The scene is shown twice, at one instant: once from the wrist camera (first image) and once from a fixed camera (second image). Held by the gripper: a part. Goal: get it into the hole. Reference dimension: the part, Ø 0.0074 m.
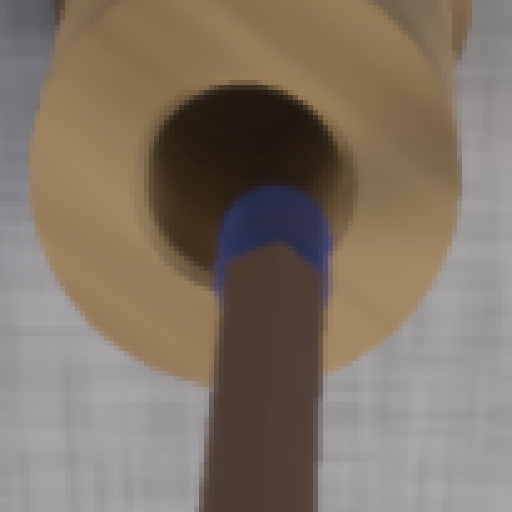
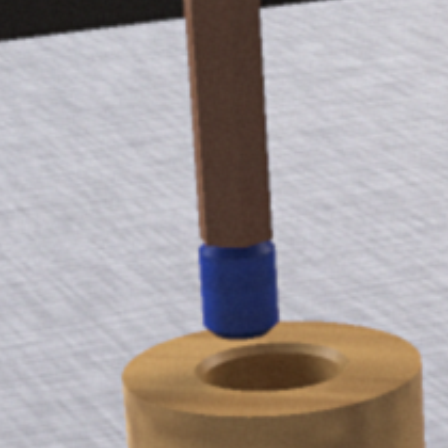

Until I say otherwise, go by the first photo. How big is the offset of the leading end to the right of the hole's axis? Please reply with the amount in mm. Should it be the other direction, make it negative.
2.4

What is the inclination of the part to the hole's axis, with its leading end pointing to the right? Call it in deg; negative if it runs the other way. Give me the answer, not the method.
0

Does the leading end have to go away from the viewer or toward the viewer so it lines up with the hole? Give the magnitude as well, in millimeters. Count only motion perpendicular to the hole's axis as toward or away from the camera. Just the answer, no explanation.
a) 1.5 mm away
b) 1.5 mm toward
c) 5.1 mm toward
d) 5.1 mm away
b

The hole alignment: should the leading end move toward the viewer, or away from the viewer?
toward

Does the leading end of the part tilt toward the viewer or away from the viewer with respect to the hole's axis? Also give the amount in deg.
0°

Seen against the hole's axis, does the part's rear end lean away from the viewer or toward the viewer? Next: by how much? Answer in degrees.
0°

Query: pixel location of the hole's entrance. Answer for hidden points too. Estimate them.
(244, 188)

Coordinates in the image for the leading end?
(276, 234)

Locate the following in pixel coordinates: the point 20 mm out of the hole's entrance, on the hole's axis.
(232, 323)

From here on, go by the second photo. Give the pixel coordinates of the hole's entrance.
(271, 366)

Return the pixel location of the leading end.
(241, 331)

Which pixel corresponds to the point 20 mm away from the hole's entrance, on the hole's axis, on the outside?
(259, 162)

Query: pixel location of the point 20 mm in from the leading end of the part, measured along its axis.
(229, 126)

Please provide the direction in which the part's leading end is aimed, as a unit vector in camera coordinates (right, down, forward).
[0.04, 0.92, 0.40]

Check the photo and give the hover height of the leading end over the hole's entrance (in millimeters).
3.4

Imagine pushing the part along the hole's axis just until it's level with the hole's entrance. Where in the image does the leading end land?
(244, 365)

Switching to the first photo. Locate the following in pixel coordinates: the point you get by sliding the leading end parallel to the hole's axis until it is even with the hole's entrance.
(278, 213)
